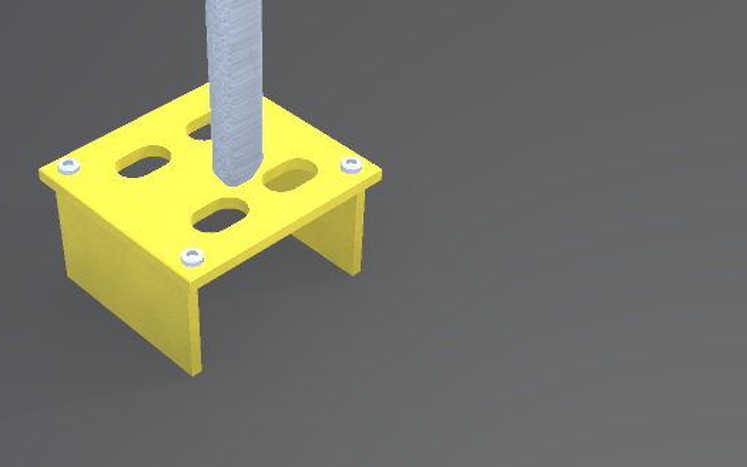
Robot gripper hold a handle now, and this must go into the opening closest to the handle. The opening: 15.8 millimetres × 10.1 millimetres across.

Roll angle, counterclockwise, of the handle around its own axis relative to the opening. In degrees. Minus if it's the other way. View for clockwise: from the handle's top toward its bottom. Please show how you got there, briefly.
Across its bottom, its midline runs from (225, 185) to (250, 171)
Matched to the opening, that would run from (226, 185) to (250, 171)
So it's rolled about 1° clockwise
Answer: -1
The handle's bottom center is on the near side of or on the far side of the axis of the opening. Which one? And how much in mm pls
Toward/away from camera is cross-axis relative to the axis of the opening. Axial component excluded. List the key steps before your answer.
Bottom at (238, 178), opening at (219, 214)
Gap along the axis ≈ 11.2 mm
Pushed straight in, it lands at (239, 215)
Its miss has a component of 1.6 px to the near side
Scale that way ≈ 2.59 px/mm
Offset = 1.6 / 2.59 = 0.6 mm
Answer: 0.6 mm to the near side
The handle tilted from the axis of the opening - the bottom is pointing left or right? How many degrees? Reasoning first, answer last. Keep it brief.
Bottom at (238, 178)
30 mm back along its center line: (235, 68)
If it were straight, that would be at (236, 68)
The difference has a component of 0.7 px left
At about 4.52 px/mm, that's 0.7 / 4.52 = 0.2 mm
Its top leans asin(0.2 / 30) = 0° that way
Answer: 0 deg
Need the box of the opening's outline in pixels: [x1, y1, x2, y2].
[190, 196, 249, 233]
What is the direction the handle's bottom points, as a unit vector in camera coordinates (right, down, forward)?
[0.03, 0.70, 0.72]
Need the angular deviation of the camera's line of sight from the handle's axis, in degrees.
53
